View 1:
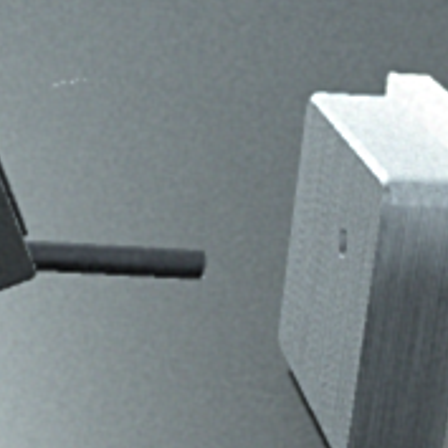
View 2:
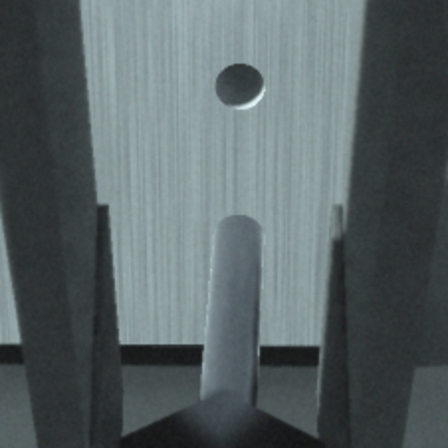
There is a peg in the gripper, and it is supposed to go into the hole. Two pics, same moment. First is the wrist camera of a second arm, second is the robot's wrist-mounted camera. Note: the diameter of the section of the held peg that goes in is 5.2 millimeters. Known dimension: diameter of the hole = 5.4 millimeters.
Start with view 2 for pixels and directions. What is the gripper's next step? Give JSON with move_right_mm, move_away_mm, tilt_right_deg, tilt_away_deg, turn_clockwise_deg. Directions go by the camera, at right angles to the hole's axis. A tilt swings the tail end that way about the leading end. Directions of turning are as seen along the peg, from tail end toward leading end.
{"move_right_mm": -0.1, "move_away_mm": -5.1, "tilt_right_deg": 2, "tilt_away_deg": 0, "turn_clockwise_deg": 0}
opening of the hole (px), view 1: [342, 242]
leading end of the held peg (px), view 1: [203, 264]
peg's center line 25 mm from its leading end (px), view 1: [55, 257]
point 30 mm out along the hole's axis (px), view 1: [167, 234]
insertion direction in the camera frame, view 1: [0.99, 0.04, 0.14]
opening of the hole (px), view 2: [239, 86]
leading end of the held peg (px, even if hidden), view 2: [239, 234]
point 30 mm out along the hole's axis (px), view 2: [238, 223]
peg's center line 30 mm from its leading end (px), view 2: [228, 402]
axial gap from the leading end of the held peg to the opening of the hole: 23.3 mm
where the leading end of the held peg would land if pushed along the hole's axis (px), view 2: [240, 129]
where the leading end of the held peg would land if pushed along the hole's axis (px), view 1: [339, 270]
